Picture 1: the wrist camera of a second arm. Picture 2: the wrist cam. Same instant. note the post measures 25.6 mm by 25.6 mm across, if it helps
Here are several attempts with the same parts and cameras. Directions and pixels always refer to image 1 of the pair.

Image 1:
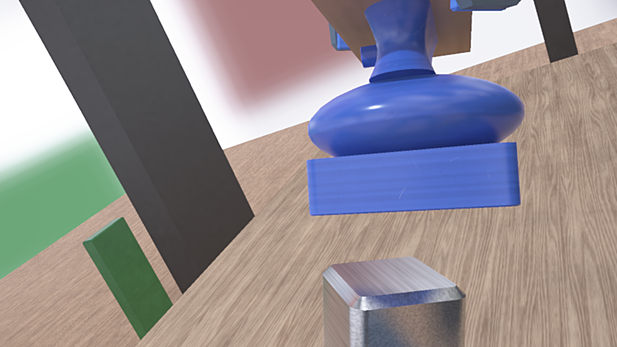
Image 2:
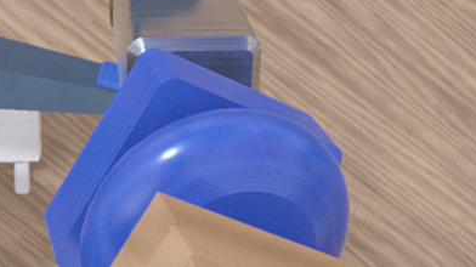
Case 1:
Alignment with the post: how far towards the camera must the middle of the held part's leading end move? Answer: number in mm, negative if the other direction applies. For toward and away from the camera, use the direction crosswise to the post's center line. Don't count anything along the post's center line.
-2.1
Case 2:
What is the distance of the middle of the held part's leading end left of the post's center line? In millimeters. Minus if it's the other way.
-5.7
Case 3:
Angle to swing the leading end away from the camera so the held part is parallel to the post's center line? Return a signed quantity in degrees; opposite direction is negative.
11
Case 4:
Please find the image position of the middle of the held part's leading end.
(416, 208)
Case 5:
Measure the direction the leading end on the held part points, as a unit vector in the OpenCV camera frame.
[0.06, 1.00, -0.02]

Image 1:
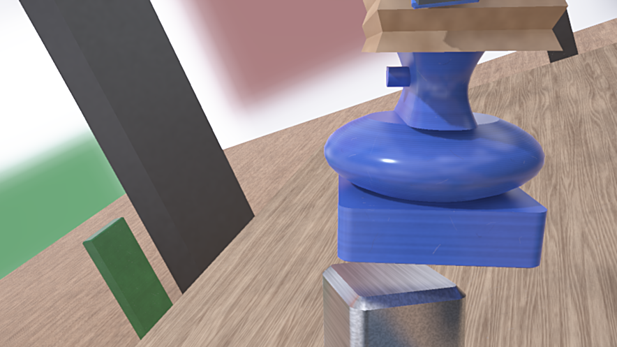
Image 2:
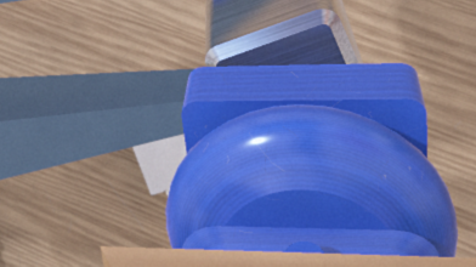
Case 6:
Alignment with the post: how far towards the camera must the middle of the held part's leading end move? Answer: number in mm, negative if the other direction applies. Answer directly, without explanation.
1.8
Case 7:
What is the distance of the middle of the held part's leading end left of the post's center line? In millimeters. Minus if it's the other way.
-7.3
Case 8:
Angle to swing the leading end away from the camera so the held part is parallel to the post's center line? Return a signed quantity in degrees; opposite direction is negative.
-5
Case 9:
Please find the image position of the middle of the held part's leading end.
(422, 231)
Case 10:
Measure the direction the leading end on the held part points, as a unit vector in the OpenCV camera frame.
[0.01, 0.96, 0.26]

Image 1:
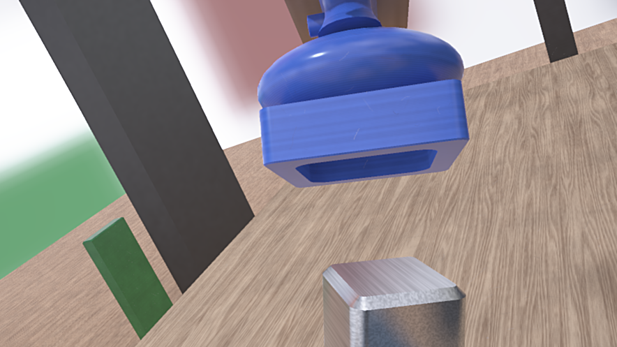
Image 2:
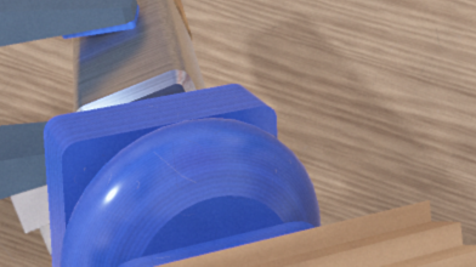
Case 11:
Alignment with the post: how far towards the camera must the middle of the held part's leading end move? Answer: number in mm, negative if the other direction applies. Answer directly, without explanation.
-2.1
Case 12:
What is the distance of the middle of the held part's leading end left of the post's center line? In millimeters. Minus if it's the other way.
4.7
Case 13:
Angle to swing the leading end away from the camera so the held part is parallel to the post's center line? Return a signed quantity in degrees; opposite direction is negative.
17
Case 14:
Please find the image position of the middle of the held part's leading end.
(366, 168)
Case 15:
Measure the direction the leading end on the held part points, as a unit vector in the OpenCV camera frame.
[0.09, 0.99, -0.14]

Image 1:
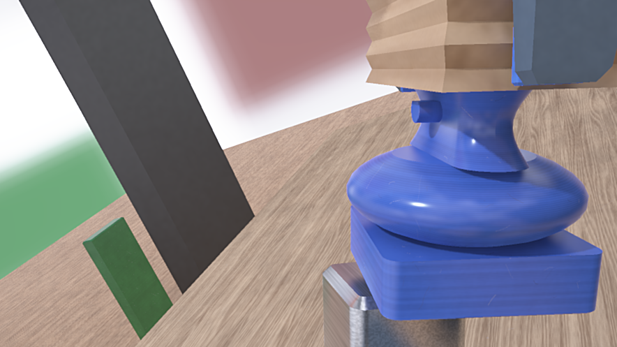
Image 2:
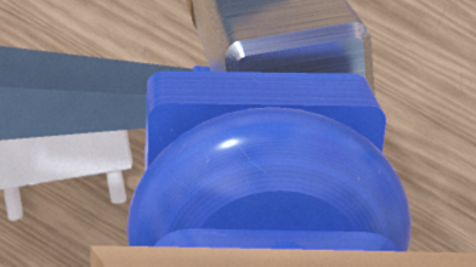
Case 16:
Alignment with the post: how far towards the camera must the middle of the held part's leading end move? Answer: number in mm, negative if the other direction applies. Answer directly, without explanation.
-5.7
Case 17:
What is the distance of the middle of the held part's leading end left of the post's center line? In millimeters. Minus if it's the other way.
-13.5
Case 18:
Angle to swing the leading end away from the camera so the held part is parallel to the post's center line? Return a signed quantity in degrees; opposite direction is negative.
-3
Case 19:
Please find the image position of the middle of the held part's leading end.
(454, 274)
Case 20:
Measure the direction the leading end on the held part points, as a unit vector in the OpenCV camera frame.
[0.03, 0.97, 0.23]

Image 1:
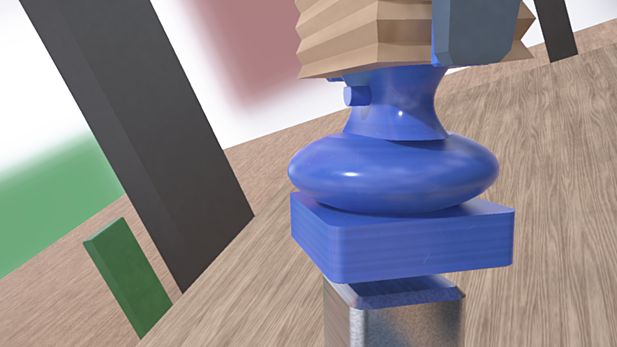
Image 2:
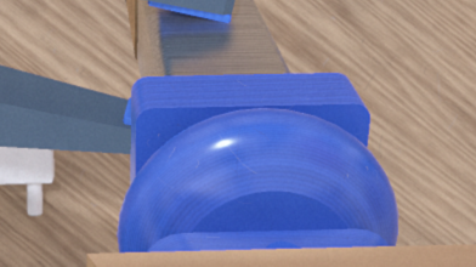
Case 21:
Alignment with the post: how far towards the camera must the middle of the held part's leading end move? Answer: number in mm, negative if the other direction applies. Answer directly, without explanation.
0.0
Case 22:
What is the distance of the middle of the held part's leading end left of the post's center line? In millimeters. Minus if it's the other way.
0.0
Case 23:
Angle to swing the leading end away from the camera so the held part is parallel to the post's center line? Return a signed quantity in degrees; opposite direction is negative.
0
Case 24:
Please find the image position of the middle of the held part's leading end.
(389, 248)
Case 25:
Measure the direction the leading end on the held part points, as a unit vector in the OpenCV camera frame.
[0.04, 0.98, 0.17]
